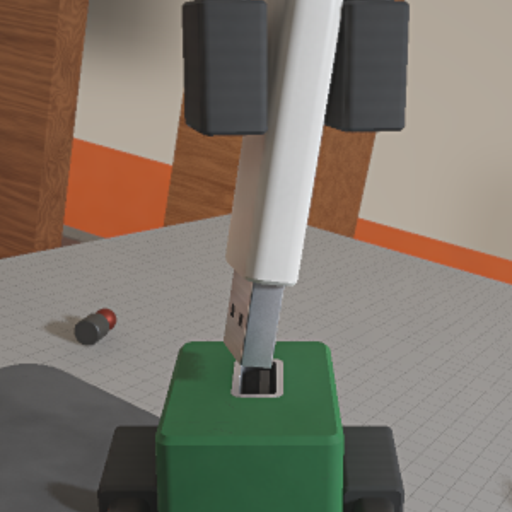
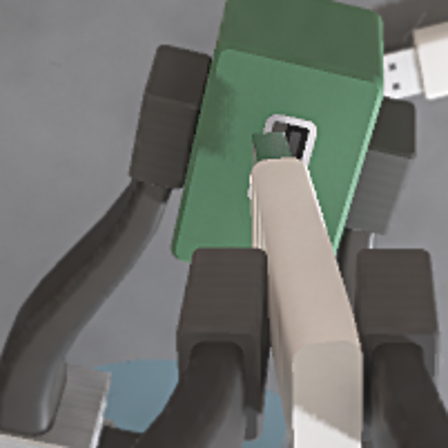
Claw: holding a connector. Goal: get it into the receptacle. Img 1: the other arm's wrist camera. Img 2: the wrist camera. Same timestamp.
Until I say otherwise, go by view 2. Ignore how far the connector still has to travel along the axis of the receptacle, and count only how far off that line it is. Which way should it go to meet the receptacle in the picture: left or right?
Right

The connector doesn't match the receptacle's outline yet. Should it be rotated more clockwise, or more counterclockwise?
It should be rotated more clockwise.

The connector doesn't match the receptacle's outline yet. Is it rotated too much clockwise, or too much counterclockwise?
It's rotated too much counterclockwise.

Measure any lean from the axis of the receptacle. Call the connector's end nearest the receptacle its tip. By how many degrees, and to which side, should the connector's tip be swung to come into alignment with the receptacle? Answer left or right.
10 degrees, right

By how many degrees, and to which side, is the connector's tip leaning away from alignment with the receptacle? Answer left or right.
10 degrees, left

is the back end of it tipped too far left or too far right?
right

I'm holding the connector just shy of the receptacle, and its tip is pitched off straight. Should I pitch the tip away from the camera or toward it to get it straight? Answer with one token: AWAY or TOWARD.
TOWARD

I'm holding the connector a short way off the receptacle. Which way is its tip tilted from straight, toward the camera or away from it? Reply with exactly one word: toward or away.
away
